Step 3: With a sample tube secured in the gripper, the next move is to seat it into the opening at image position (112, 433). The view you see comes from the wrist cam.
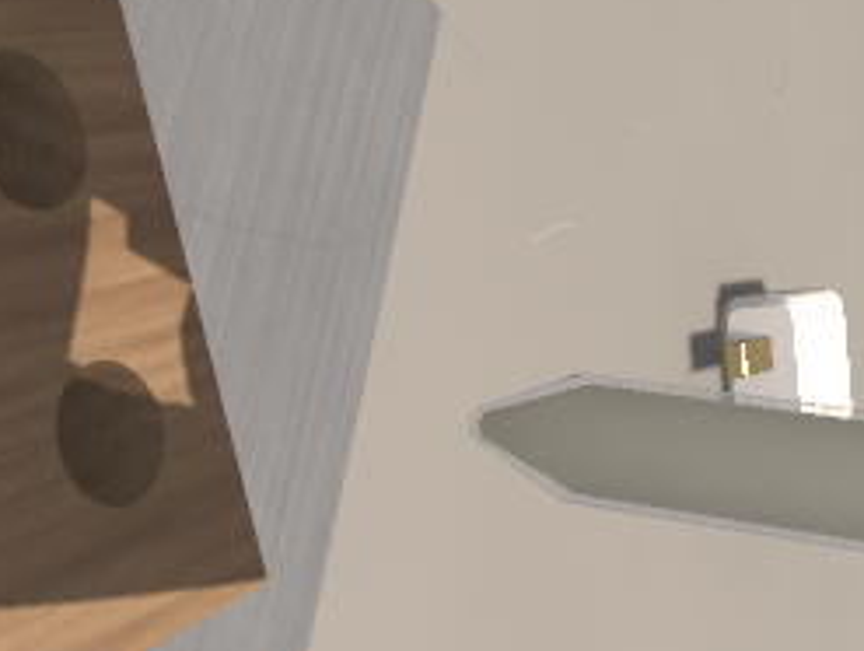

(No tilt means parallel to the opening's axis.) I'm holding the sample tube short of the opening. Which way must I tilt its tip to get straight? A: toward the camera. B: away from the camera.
A

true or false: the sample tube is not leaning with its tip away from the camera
false

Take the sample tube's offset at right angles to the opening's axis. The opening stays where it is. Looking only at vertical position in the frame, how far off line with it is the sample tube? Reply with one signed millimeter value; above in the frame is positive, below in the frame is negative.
-0.8 mm

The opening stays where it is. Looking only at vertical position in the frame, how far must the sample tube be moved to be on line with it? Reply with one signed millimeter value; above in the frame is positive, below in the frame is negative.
+0.8 mm

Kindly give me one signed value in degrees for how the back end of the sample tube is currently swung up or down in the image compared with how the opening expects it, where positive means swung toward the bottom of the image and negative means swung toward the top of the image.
+10°

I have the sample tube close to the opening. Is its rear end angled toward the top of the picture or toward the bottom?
Bottom

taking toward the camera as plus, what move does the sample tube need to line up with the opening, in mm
+10.0 mm
